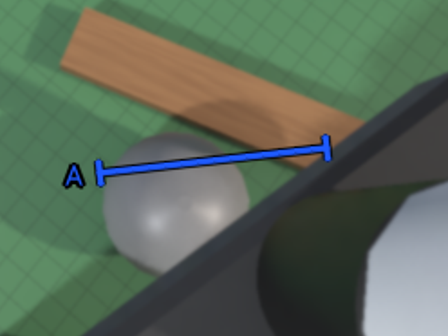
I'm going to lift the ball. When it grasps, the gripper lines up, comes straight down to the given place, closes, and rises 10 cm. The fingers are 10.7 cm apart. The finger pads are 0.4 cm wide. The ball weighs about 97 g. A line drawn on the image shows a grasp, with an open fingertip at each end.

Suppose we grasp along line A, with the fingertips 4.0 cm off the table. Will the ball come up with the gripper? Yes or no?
No
